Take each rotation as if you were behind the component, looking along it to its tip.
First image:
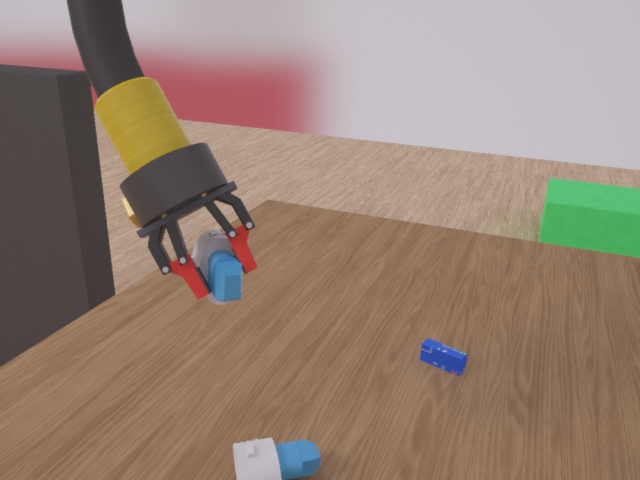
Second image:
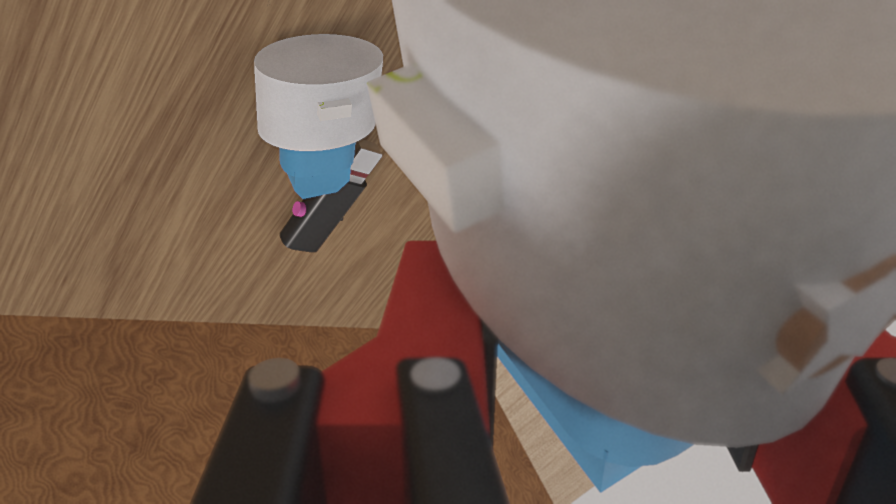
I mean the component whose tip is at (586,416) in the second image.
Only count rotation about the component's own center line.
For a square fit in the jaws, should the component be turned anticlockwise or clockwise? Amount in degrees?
clockwise, 29 degrees

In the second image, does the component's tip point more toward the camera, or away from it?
away

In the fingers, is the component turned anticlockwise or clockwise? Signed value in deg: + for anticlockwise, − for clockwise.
29
